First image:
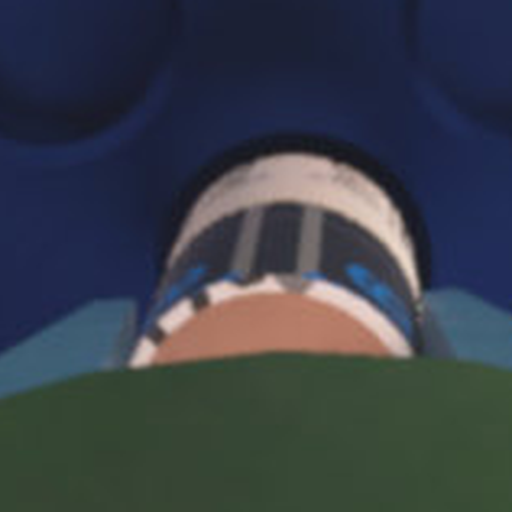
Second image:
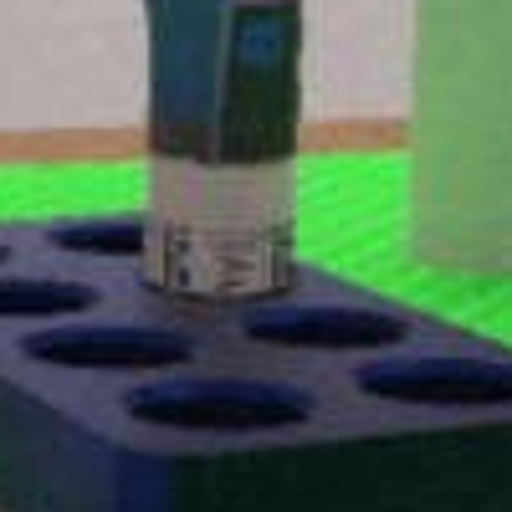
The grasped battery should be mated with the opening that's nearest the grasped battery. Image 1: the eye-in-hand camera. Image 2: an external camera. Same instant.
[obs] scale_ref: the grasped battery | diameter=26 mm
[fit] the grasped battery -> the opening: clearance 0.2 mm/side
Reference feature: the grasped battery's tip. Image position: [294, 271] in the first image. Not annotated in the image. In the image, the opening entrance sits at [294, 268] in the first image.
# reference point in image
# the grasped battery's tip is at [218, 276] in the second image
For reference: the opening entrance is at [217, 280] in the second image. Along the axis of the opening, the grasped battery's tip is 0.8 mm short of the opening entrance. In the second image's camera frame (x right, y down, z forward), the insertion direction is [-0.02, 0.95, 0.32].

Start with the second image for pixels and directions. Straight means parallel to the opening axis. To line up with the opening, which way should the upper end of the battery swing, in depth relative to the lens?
Away from the lens

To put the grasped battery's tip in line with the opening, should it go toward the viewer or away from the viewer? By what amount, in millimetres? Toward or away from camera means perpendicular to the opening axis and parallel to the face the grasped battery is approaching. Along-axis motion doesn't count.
0.1 mm away
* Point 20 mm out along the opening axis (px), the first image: [297, 317]
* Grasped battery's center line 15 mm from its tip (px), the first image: [289, 310]
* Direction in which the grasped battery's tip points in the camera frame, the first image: [0.03, -0.16, 0.99]
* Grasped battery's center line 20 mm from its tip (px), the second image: [222, 161]
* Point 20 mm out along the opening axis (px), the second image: [221, 164]
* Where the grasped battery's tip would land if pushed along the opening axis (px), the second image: [218, 280]
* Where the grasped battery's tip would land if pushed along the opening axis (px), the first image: [294, 270]
